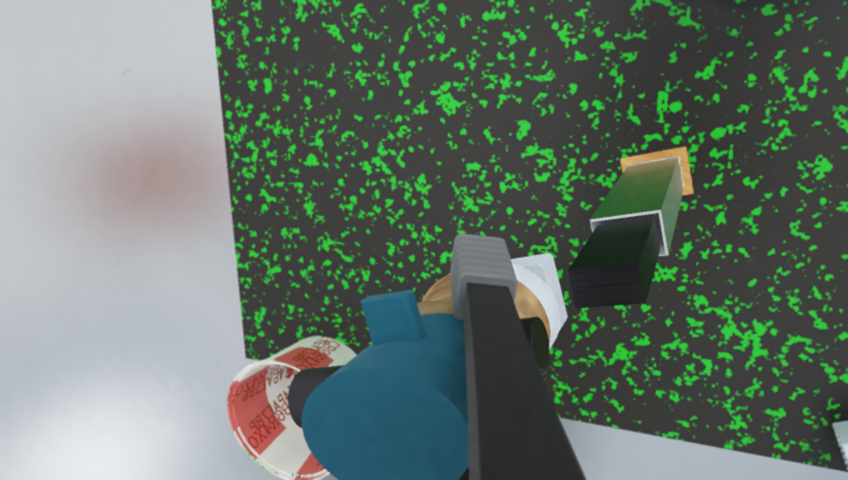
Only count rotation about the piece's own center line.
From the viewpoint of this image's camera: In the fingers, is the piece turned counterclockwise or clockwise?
Counterclockwise
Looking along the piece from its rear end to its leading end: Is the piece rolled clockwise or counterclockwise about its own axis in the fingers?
Counterclockwise
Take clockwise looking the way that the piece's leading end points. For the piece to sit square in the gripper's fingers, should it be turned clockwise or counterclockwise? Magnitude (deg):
24.6° clockwise
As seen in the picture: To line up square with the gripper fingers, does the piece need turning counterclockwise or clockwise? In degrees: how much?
24.6° clockwise
